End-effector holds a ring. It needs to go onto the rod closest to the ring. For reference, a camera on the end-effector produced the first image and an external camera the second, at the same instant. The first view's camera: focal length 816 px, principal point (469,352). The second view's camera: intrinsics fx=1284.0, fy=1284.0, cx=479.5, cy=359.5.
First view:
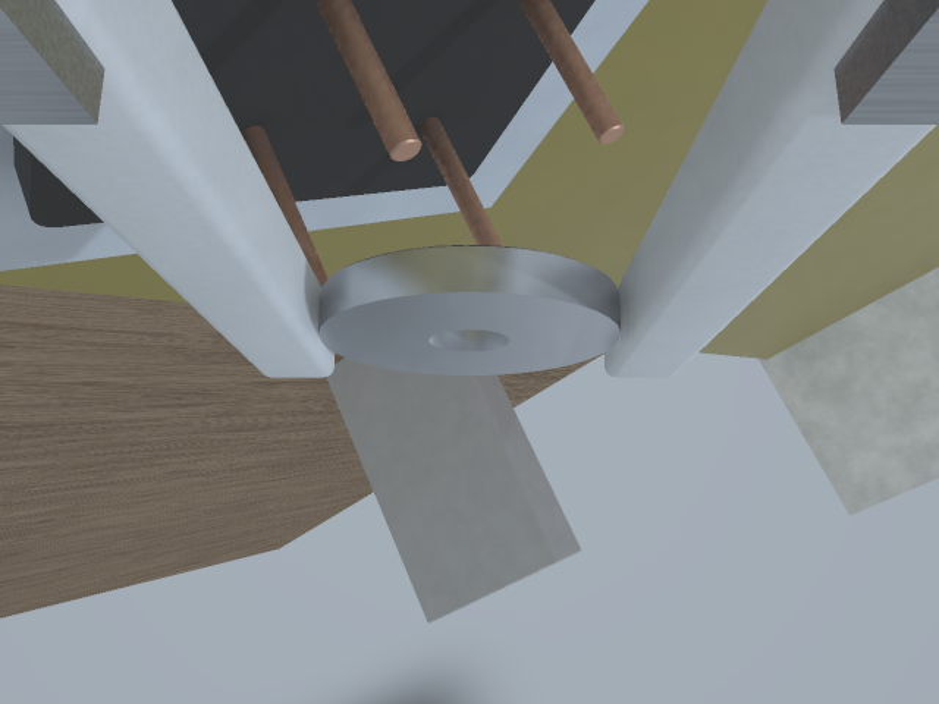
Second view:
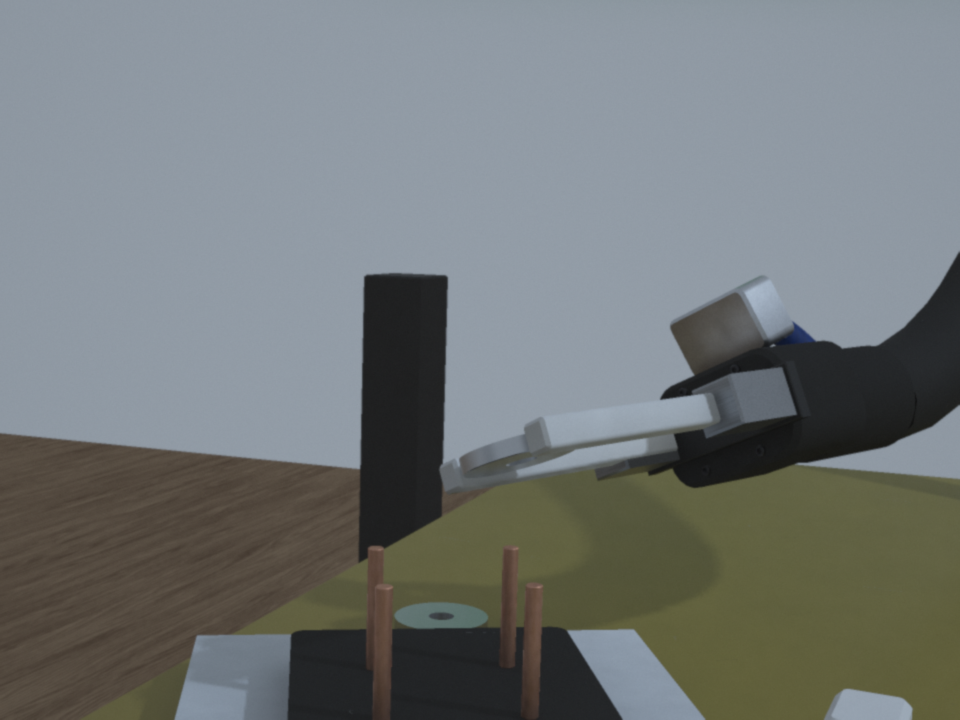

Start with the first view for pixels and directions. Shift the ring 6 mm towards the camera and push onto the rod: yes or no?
No. That move goes the wrong way. Swing the ring's back end 24° right, pivoting on its leading end. Shift the ring 6 mm away from the camera. Then guide it straight on.

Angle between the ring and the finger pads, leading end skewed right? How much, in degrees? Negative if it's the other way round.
0
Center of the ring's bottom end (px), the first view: (469,300)
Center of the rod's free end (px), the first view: (406,151)
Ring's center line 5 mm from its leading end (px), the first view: (469,330)
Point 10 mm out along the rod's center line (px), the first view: (429,197)
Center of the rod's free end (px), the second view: (510,546)
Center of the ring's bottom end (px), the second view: (521,461)
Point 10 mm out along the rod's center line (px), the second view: (511,521)
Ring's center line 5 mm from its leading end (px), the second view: (518,449)
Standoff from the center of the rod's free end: 32 mm
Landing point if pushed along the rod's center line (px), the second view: (518,543)
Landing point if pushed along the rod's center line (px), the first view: (391,138)
